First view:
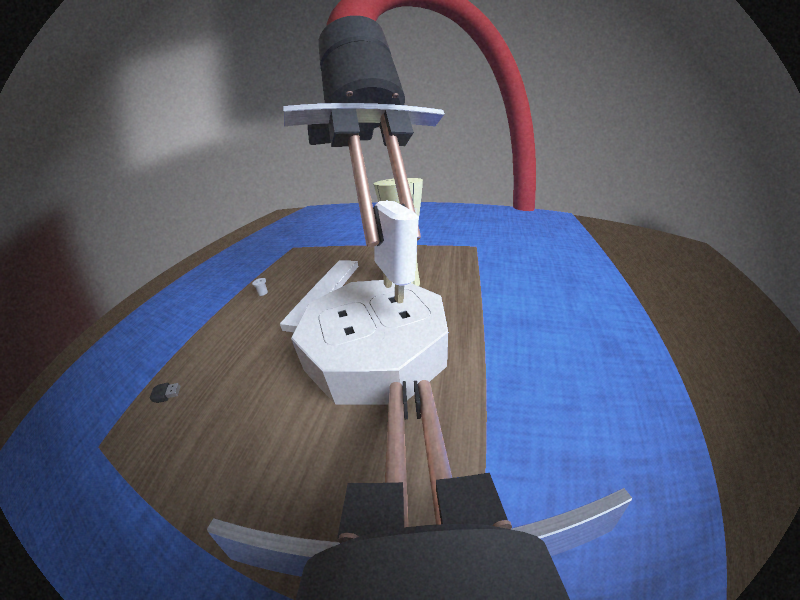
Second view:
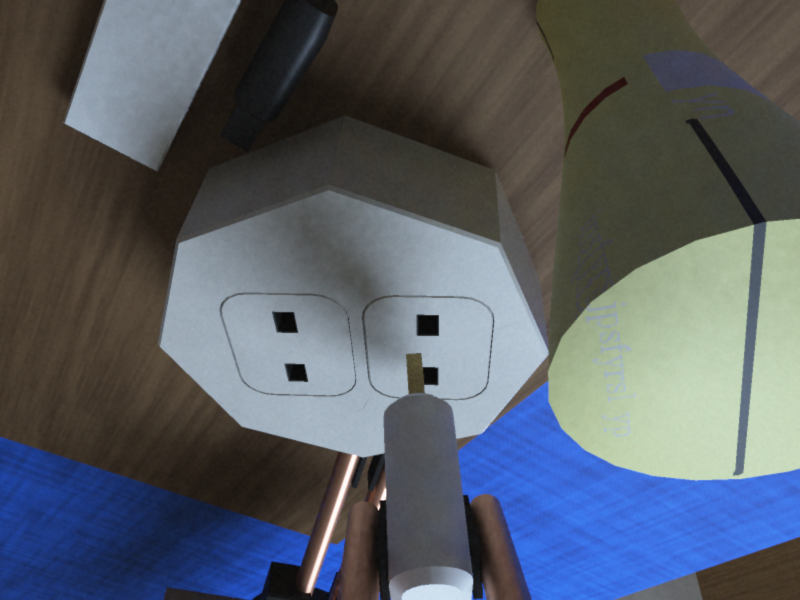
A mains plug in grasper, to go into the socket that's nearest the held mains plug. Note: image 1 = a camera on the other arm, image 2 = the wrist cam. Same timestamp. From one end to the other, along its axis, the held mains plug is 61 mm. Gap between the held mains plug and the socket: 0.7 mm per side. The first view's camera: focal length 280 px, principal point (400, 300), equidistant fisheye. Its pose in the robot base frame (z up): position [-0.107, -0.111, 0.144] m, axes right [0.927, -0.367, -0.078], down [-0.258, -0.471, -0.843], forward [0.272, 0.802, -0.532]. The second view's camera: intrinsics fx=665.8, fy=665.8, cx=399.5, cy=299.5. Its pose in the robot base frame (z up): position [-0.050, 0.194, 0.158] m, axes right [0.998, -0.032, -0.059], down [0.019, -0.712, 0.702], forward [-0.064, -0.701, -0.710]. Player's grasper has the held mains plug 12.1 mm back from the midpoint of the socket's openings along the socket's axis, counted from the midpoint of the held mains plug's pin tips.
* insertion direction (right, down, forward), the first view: [0.08, 0.84, 0.53]
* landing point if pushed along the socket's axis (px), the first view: (394, 307)
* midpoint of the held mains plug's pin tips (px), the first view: (393, 293)
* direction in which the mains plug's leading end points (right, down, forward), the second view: [-0.04, -0.72, 0.69]

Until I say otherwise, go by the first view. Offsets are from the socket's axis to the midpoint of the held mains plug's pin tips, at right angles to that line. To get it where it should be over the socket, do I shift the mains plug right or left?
right
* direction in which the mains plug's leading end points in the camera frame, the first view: [-0.03, 0.85, 0.53]
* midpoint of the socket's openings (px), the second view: (427, 351)
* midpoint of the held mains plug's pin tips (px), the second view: (415, 384)
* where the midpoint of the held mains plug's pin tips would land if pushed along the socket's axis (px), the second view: (416, 351)

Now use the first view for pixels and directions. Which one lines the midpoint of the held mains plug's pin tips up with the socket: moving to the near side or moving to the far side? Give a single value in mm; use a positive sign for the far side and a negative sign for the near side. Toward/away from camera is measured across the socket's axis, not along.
+0.8

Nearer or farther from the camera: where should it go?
farther

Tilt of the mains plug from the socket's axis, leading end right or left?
left
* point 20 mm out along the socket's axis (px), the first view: (396, 282)
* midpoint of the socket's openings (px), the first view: (398, 306)
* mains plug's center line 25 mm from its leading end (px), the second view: (421, 466)
